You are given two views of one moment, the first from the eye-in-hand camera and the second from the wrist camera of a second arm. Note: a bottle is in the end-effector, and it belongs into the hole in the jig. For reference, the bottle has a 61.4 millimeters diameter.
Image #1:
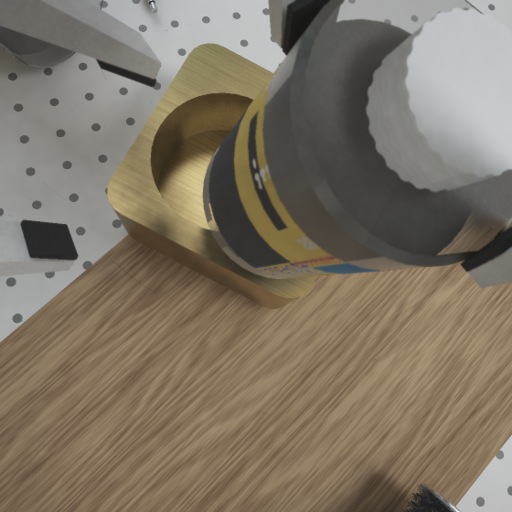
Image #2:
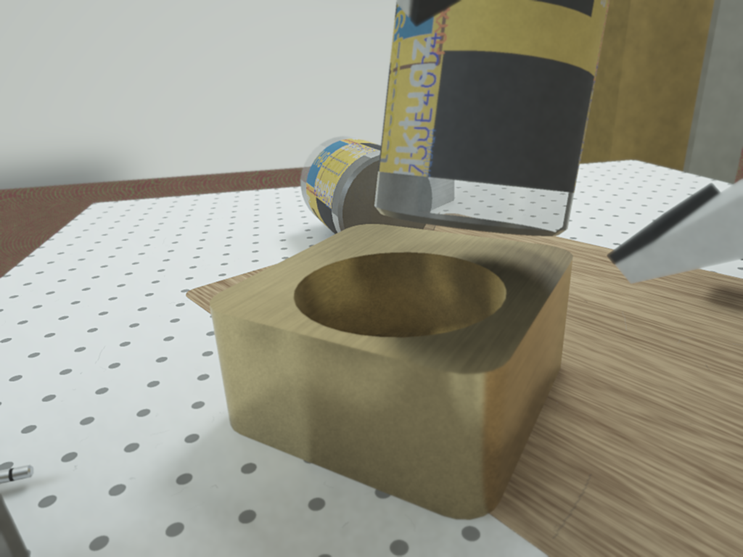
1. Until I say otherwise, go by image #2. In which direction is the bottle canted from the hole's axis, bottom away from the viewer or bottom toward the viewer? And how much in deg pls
toward, 12°
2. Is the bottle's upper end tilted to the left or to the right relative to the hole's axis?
right
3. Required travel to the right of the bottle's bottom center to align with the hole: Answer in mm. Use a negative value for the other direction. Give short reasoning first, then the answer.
Bottom at (467, 222), hole at (398, 287)
Gap along the axis ≈ 14.0 mm
Pushed straight in, it lands at (466, 262)
Its miss has a component of 67.4 px to the right
Scale that way ≈ 3.15 px/mm
Offset = 67.4 / 3.15 = 21.4 mm
Answer: -21.4
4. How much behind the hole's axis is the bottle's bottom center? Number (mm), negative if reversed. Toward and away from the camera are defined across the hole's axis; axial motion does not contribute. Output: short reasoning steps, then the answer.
Image #2: bottom at (467, 222), hole at (398, 287)
Image #1: bottom at (278, 201), hole at (226, 160)
Let g be the gap along the axis, d the offset away from image #2's camera, and s the offset to the right in image #2
s ≈ 21.4 mm
In image #2 it looks 20.6 mm out along the axis: 0.92 g + 0.39 d - 0.03 s = 20.6
In image #1 it looks 22.4 mm across the axis (right is positive): 1.0 d + 0.06 s = 22.4
Solving: g = 14.1 mm, d = 21.1 mm
Answer: +21.1
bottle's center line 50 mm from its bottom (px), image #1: (342, 166)
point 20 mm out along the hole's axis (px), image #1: (229, 137)
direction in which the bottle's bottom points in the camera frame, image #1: [-0.31, 0.04, 0.95]
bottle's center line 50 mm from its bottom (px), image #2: (490, 60)
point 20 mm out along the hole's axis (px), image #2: (397, 223)
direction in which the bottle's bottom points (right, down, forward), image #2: [-0.11, 0.97, 0.20]
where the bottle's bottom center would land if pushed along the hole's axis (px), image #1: (273, 212)
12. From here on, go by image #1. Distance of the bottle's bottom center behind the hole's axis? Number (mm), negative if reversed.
-16.5
